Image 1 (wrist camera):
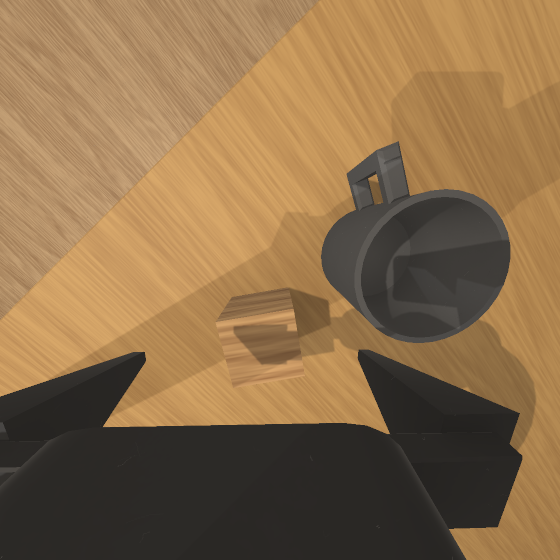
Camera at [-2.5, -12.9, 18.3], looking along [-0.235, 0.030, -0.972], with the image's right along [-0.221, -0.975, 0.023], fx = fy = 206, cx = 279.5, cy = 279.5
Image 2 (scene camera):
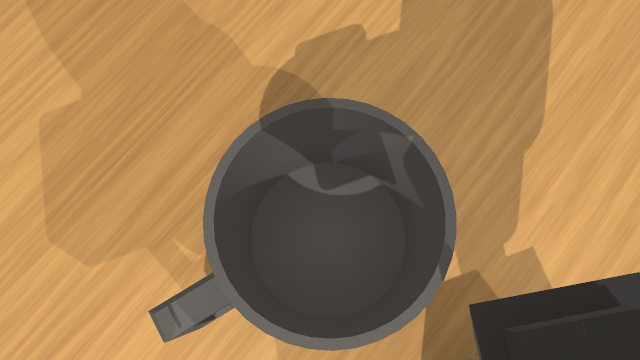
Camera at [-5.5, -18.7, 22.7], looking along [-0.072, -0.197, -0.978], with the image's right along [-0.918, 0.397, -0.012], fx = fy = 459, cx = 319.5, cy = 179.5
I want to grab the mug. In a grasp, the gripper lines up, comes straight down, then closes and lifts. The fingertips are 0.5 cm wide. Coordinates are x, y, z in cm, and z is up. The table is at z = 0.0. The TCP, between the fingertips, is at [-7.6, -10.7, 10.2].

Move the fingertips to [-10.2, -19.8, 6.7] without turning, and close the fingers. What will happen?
It slips out as the fingers close.
